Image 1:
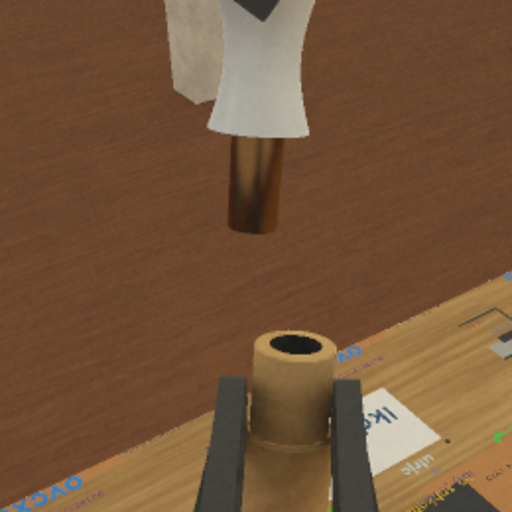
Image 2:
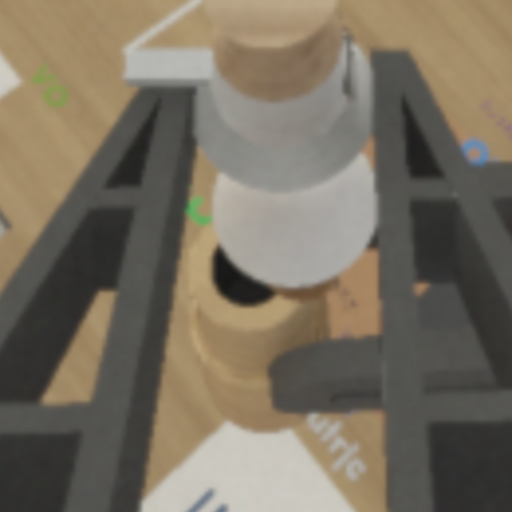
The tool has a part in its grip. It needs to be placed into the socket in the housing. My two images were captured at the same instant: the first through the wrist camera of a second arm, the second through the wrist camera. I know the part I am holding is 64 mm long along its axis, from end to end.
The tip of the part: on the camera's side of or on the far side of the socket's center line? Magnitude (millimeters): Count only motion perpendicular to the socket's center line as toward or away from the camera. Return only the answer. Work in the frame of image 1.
Camera's side, 7 mm
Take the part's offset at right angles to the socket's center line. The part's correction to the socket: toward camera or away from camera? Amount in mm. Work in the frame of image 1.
Away from camera, 7 mm.
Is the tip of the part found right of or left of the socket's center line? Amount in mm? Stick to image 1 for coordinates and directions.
Left, 10 mm
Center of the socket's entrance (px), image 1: (296, 344)
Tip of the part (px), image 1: (252, 227)
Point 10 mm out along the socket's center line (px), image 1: (299, 297)
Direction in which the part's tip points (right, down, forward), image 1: [-0.07, 0.93, 0.37]
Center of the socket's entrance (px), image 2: (250, 265)
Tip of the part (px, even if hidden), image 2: (302, 262)
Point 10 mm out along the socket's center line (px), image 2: (244, 237)
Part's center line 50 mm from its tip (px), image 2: (279, 60)
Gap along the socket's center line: 25 mm
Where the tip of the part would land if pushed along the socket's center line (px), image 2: (310, 333)
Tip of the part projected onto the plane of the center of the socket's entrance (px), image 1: (245, 354)
